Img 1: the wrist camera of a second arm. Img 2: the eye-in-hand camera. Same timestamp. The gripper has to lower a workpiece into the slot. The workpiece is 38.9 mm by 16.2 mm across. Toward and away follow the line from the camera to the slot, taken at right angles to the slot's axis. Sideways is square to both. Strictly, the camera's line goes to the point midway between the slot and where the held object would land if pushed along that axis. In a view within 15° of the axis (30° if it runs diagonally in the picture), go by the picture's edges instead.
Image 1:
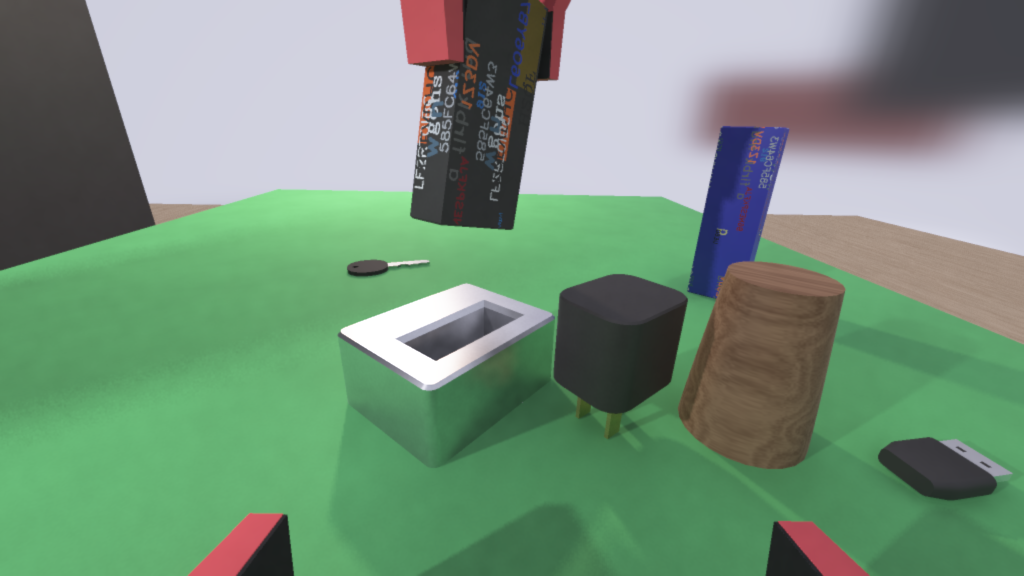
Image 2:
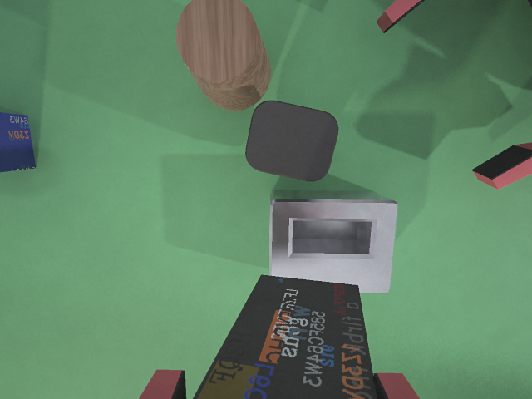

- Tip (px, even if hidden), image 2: [307, 297]
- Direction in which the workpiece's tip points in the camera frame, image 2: [0.22, -0.18, 0.96]
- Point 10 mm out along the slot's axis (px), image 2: [336, 245]
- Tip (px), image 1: [465, 224]
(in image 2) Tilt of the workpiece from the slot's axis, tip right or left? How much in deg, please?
Right, 11.2°
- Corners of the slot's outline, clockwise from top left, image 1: [402, 338], [484, 302], [517, 314], [436, 356]
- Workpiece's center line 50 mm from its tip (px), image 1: [483, 82]
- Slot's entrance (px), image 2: [332, 238]
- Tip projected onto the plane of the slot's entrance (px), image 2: [299, 265]
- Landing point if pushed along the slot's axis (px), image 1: [466, 301]
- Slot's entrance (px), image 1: [463, 325]
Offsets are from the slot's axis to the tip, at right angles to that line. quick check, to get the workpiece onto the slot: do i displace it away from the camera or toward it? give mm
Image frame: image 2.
toward the camera, 7.0 mm
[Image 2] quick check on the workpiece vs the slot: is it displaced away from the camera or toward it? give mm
away from the camera, 7.0 mm
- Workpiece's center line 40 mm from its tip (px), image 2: [295, 367]
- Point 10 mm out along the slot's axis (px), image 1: [463, 300]
